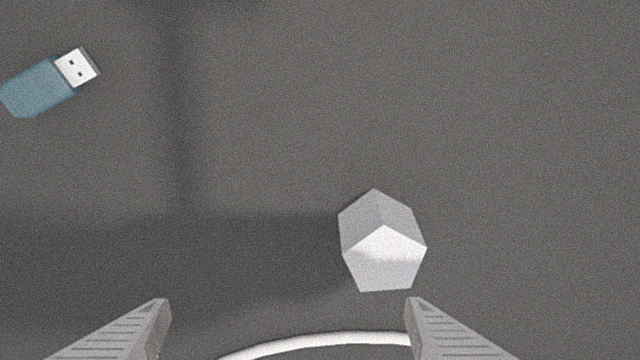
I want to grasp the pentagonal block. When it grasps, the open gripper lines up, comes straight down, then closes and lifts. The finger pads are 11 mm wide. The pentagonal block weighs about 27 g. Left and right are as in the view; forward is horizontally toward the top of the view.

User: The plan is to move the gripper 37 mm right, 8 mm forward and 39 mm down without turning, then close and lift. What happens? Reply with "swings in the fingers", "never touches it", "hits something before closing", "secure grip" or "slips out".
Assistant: secure grip

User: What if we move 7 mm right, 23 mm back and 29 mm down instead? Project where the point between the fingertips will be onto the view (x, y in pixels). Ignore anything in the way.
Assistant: (306, 300)
